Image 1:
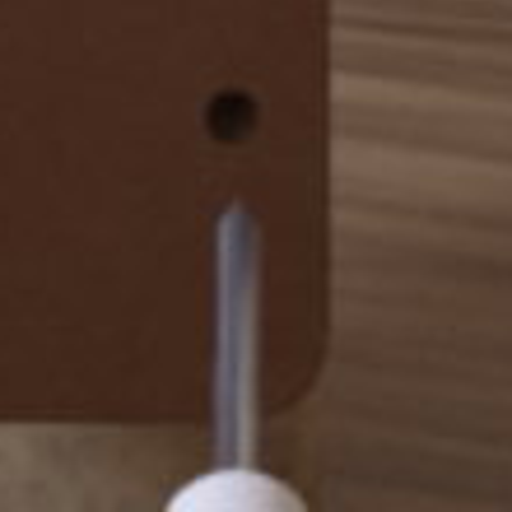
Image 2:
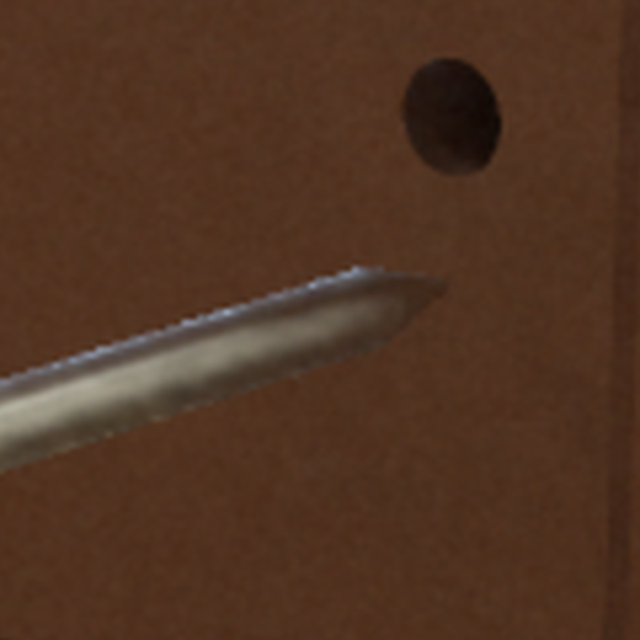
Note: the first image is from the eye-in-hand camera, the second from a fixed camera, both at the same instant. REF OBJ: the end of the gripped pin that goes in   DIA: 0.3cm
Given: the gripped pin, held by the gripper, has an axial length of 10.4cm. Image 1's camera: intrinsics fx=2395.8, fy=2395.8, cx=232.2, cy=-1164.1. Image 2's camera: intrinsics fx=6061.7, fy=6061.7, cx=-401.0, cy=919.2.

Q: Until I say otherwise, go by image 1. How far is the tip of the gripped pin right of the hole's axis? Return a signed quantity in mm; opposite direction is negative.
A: 0.6
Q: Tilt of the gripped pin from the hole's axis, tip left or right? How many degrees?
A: 0°
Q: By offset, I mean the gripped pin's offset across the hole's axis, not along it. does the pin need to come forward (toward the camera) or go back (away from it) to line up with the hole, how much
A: forward, 6.0 mm
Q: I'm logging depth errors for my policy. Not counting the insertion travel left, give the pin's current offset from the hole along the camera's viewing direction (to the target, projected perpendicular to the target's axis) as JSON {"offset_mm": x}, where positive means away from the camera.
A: {"offset_mm": 6.0}
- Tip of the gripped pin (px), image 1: (239, 199)
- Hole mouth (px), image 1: (231, 117)
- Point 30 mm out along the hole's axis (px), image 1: (231, 342)
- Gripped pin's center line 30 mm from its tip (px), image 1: (237, 438)
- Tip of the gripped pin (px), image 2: (443, 284)
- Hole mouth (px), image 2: (451, 117)
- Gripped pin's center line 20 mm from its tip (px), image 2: (93, 396)
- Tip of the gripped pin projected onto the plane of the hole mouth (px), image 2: (461, 278)
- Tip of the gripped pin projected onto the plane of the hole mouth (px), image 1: (239, 191)
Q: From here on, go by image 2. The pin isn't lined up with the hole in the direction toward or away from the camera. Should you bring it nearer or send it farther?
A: Nearer
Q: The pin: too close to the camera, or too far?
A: Too far
